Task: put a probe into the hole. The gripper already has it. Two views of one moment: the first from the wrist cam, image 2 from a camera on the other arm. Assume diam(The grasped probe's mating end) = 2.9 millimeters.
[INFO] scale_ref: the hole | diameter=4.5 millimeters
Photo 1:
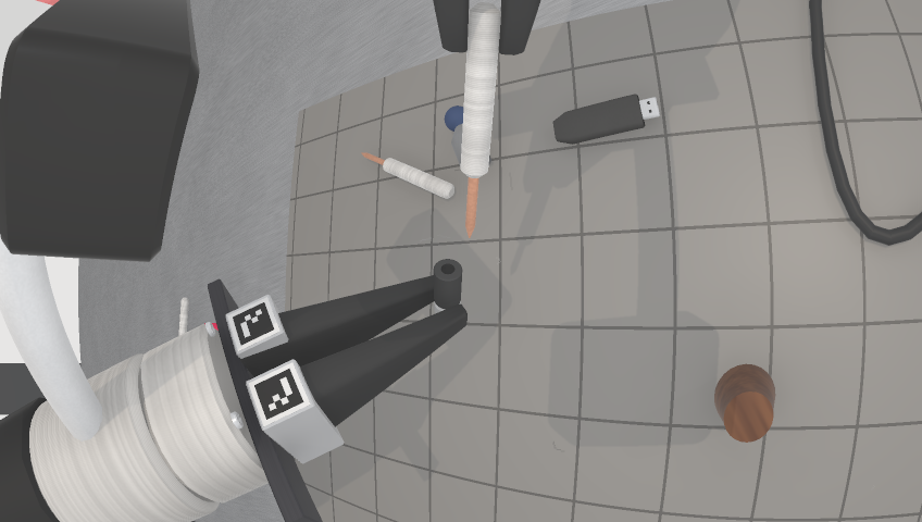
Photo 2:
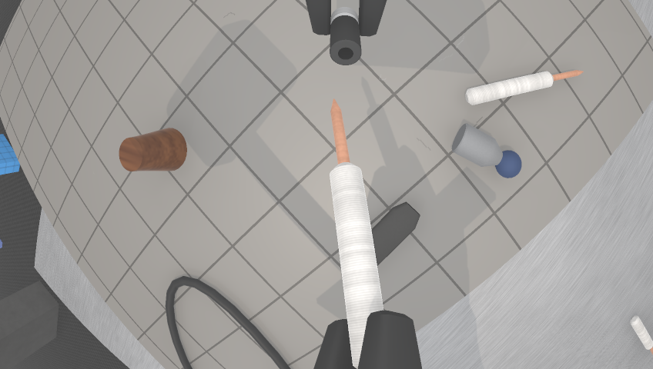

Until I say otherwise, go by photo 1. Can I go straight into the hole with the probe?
Not yet. Tilt the probe's back end 9 degrees closer to the camera, pivoting on its tip. Move the probe 6.2 mm left. Then guide it straight in.
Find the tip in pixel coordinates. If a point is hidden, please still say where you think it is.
(469, 237)
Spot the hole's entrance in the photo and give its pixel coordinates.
(447, 268)
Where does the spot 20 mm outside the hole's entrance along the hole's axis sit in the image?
(448, 224)
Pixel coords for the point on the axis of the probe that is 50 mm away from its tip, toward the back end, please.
(481, 73)
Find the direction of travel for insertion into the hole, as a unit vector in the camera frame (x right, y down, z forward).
[-0.03, 0.66, 0.75]
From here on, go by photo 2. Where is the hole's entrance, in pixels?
(345, 53)
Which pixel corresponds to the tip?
(334, 99)
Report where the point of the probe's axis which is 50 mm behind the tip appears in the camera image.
(362, 288)
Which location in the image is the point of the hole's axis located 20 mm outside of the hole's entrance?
(346, 98)
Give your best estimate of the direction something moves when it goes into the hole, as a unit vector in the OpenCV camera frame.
[0.03, -0.84, 0.54]
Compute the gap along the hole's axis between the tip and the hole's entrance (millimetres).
14.4 mm
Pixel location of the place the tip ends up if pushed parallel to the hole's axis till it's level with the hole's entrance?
(334, 67)
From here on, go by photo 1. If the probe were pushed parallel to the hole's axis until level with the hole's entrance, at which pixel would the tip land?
(467, 269)
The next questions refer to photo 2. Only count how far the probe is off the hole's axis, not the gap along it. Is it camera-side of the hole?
No.
